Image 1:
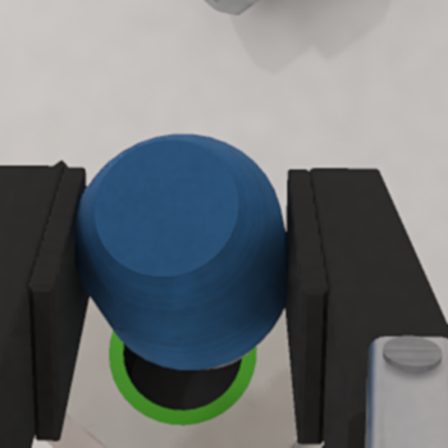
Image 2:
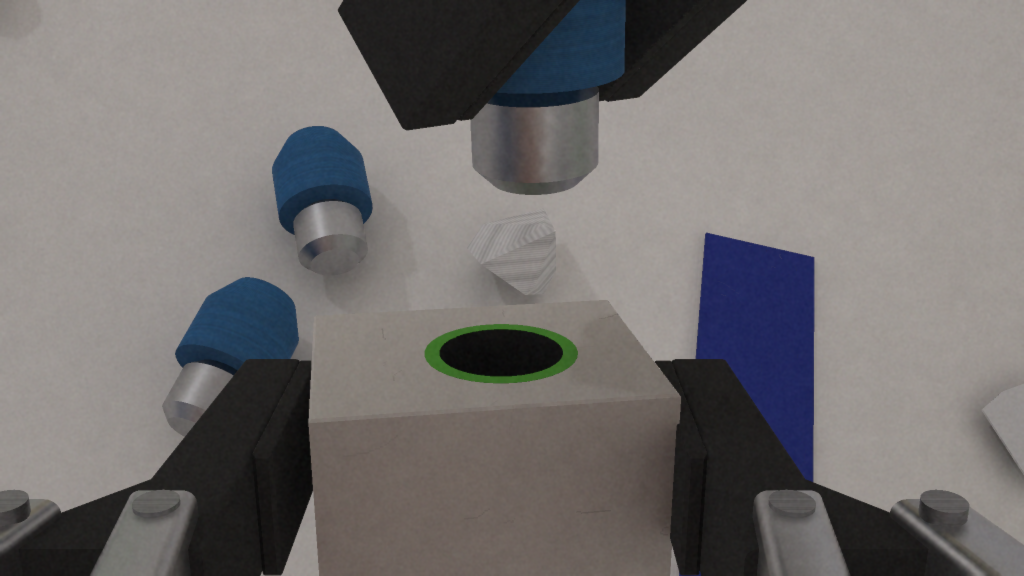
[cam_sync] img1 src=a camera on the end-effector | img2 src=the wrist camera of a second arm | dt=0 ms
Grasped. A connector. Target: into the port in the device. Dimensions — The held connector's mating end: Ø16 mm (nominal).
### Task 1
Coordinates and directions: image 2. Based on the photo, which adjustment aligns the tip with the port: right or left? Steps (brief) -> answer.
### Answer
Tip at [535, 180], port at [501, 351]
Gap along the axis ≈ 23.0 mm
Pushed straight in, it lands at [533, 347]
Its miss has a component of 32.7 px right
Scale that way ≈ 7.44 px/mm
Offset = 32.7 / 7.44 = 4.4 mm
Final answer: left

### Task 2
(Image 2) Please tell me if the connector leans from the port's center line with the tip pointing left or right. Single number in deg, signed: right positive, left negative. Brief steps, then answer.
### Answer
Tip at [535, 180]
10 mm back along its center line: [534, 103]
If it were straight, that would be at [536, 101]
The difference has a component of 2.3 px left
At about 8.06 px/mm, that's 2.3 / 8.06 = 0.3 mm
Its tail end leans asin(0.3 / 10) = 2° that way, so its tip points right
Final answer: 2

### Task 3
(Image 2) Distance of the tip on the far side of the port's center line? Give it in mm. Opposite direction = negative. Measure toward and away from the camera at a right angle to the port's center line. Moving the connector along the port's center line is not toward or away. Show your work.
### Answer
Image 2: tip at [535, 180], port at [501, 351]
Image 1: tip at [209, 308], port at [182, 351]
Let g be the gap along the axis, d the offset away from image 2's camera, and s the offset to the right in image 2
s ≈ 4.4 mm
In image 2 it looks 21.9 mm out along the axis: 0.92 g + 0.38 d - 0.01 s = 21.9
In image 1 it looks 3.9 mm across the axis (right is positive): 0.83 d + 0.56 s = 3.9
Solving: g = 23.1 mm, d = 1.7 mm
Final answer: 1.7

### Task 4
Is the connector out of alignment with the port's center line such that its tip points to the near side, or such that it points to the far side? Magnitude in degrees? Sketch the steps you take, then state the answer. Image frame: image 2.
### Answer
Tip at [535, 180]
10 mm back along its center line: [534, 103]
If it were straight, that would be at [536, 101]
The difference has a component of 1.3 px to the near side
At about 1.23 px/mm, that's 1.3 / 1.23 = 1.1 mm
Its tail end leans asin(1.1 / 10) = 6° that way, so its tip points to the far side
Final answer: 6 deg to the far side
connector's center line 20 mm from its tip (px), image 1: [186, 255]
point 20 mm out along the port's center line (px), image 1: [175, 301]
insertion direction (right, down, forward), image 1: [0.04, 0.49, 0.87]
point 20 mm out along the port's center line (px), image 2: [500, 206]
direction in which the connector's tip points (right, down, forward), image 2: [0.03, 0.91, 0.42]
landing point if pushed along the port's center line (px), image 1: [213, 365]

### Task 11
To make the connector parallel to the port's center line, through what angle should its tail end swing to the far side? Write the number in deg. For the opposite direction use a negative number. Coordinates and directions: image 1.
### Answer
2

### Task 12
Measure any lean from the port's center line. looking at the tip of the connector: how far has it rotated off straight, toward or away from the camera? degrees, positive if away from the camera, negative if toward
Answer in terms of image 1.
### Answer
+2°
